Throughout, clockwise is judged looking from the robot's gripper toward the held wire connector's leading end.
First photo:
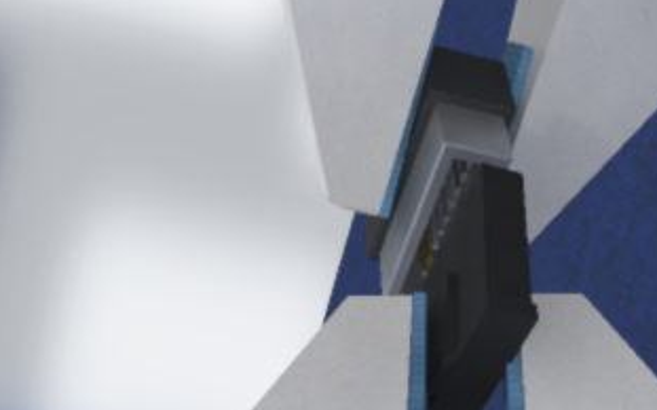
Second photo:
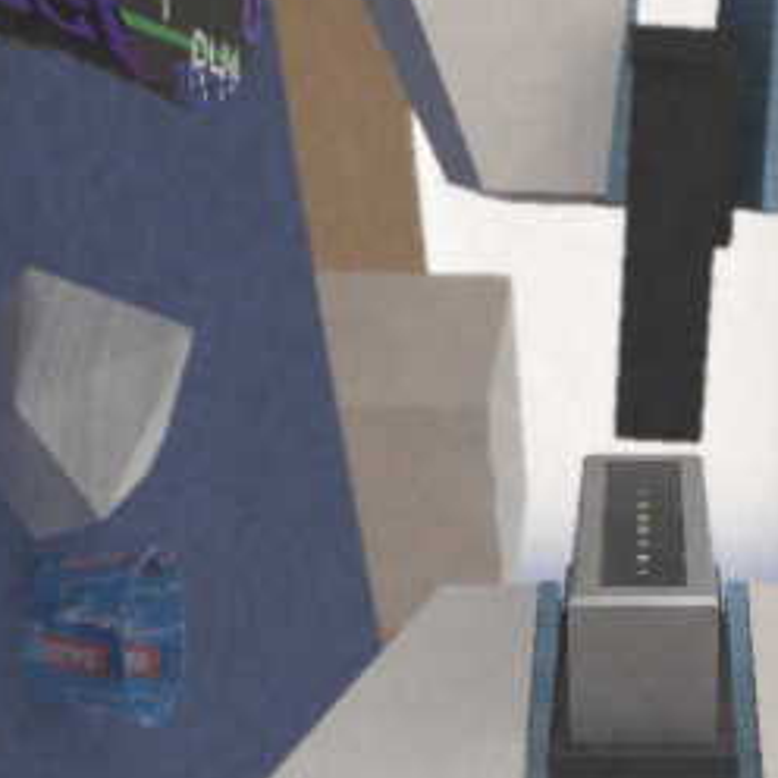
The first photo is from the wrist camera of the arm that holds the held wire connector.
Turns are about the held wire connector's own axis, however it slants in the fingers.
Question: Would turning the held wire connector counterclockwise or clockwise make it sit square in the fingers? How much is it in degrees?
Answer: counterclockwise, 20 deg
